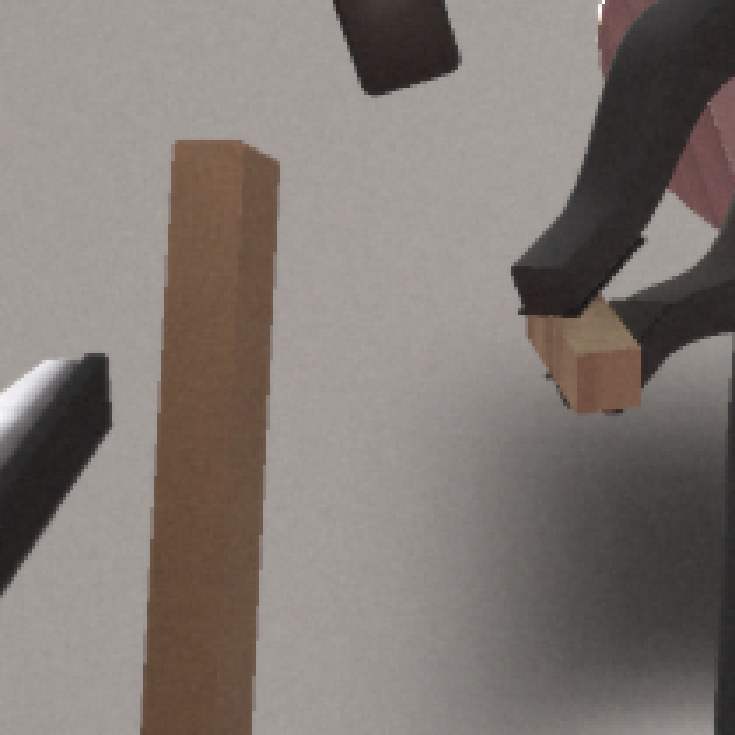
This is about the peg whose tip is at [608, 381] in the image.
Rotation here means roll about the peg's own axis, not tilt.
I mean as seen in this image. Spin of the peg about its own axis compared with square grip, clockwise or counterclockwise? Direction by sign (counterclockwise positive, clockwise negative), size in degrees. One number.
-20

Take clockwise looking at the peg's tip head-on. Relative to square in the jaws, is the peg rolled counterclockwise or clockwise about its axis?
clockwise
